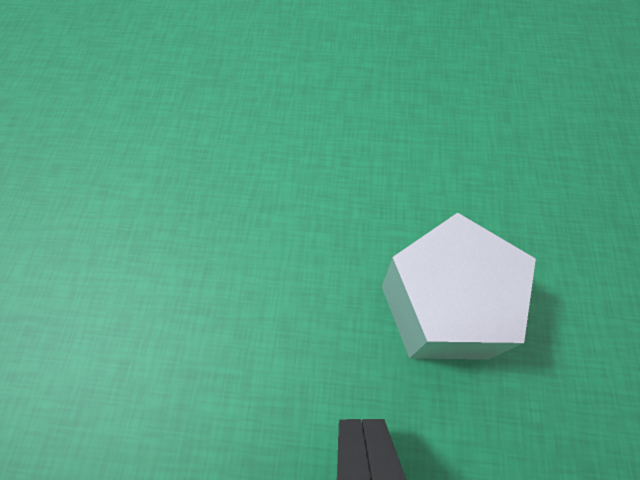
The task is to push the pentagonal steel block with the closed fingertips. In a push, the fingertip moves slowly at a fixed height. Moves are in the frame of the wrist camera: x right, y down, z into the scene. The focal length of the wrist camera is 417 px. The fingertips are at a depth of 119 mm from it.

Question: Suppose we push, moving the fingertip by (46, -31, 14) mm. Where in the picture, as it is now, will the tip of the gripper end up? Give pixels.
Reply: (503, 316)

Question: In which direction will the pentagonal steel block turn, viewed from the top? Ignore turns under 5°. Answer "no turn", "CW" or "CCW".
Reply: CCW
